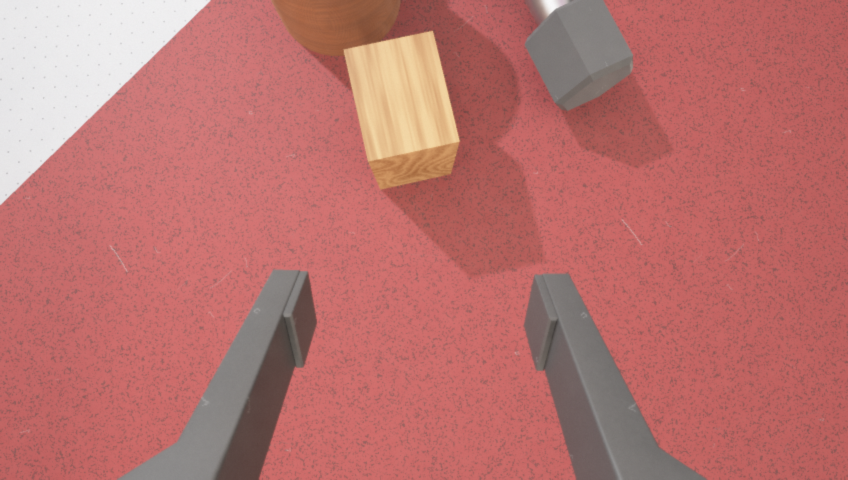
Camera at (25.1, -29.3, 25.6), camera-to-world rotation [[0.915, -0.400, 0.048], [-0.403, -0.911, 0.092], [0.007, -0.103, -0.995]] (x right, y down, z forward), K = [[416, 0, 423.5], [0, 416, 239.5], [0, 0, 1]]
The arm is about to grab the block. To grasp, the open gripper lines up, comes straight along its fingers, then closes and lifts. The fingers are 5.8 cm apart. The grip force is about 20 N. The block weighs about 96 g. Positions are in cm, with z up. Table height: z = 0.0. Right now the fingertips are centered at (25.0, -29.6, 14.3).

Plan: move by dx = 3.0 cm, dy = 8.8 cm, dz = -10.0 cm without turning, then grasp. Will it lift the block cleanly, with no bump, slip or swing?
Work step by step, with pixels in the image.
Open fingertips: (351, 114) and (461, 116)
Their height above the table: 4.3 cm
Way in: clear.
The fingers overlap it by 3.0 cm from their tips.
Width at the pads: 5.1 cm
Once gripped, the pads press on it about 5° from head-on.
Weight: about 96 g
Center of mass: (403, 119)
The pads can hold that.
Answer: Yes
